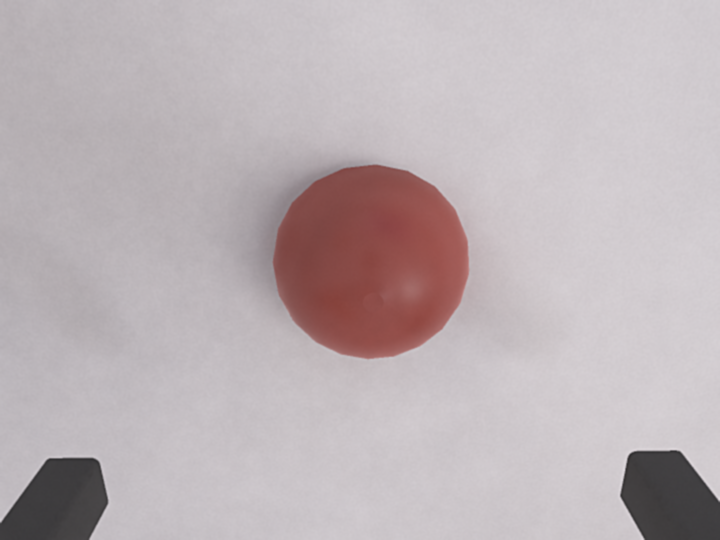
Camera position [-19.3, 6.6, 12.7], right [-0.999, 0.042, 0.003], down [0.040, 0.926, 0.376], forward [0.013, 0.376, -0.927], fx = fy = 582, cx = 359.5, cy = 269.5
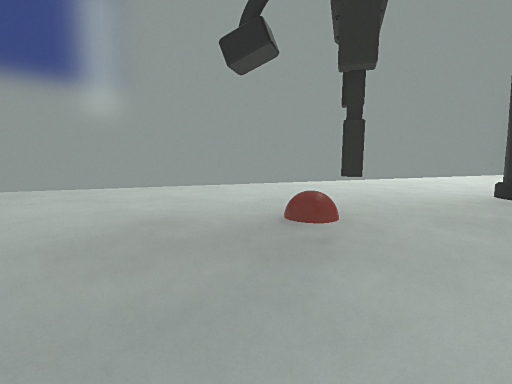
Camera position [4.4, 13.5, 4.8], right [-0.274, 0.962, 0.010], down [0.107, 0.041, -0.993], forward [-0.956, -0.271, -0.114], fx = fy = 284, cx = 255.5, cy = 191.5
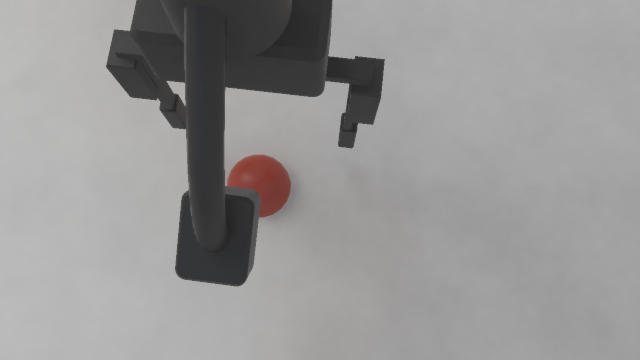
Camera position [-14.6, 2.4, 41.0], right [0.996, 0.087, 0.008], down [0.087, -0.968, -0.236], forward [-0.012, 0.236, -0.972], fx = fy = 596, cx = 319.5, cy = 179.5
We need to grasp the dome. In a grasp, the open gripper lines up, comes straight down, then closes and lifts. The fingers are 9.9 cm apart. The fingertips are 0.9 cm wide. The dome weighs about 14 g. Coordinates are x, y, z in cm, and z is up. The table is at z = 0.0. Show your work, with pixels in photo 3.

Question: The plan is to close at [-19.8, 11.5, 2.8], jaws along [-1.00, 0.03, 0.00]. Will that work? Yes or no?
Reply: Open fingertips: [175, 168] and [324, 185]
Their height above the table: 2.8 cm
Way in: clear.
Between the pads: nothing. They close 0.5 cm short of it.
Answer: No
